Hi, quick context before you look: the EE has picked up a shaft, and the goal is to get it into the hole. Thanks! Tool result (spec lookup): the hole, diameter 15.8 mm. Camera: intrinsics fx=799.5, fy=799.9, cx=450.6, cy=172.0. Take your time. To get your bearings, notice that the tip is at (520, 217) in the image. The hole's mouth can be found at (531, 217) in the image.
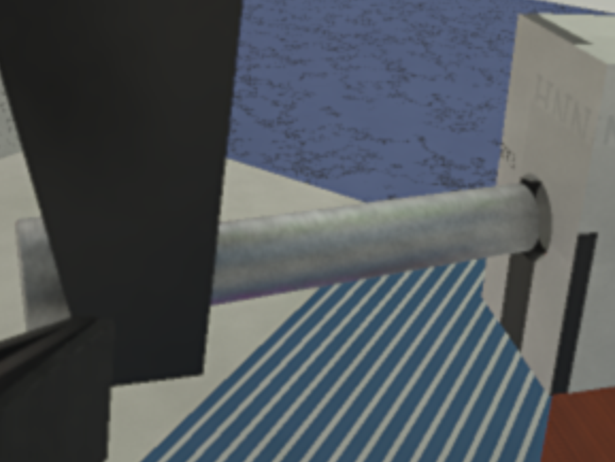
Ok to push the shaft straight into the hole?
Not yet. Tilt the shaft's back end 4° up in the image and 8° farther from the camera, pivoting on its tip. Shift the shaft 2.9 mm closer to the camera. Then push it straight in.
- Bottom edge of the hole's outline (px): (534, 255)
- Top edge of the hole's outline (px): (529, 180)
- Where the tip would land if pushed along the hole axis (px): (525, 216)
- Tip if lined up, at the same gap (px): (526, 218)
